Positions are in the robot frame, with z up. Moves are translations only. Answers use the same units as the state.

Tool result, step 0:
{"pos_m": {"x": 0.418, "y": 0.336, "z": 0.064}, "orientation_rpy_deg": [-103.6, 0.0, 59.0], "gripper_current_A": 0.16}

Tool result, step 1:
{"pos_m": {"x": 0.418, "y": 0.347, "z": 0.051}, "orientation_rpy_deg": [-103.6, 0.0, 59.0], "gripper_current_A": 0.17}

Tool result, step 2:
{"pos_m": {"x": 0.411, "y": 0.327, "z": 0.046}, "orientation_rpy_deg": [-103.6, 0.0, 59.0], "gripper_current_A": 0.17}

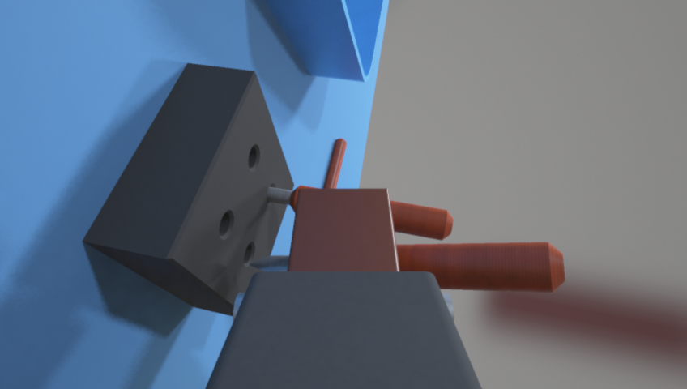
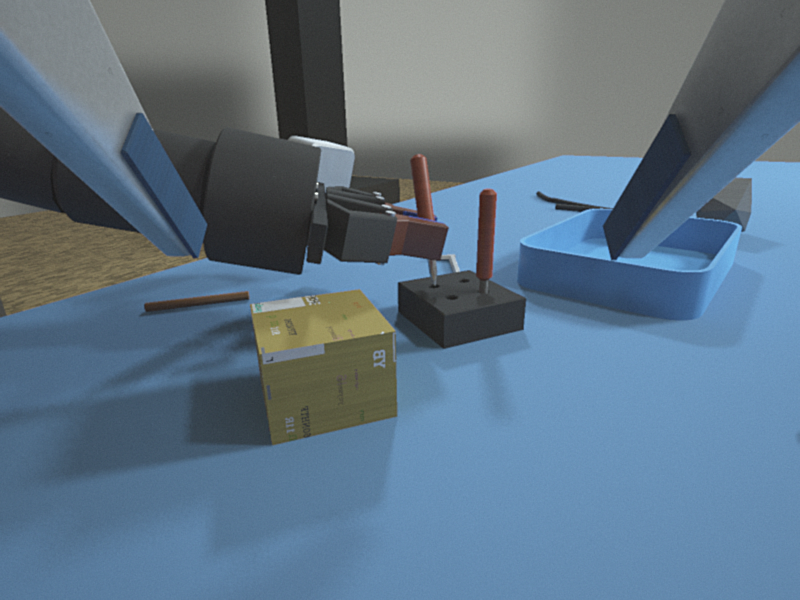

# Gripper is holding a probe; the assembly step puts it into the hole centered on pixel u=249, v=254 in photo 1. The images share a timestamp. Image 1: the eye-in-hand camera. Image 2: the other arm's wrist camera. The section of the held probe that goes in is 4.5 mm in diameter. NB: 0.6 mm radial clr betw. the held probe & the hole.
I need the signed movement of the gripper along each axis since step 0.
{"x": -0.007, "y": -0.009, "z": -0.018}
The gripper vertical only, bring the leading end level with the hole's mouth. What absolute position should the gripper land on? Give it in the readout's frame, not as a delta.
{"x": 0.411, "y": 0.327, "z": 0.041}
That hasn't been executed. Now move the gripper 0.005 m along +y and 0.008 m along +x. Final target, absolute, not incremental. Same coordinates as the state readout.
{"x": 0.419, "y": 0.332, "z": 0.046}
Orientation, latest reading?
[-103.6, 0.0, 59.0]
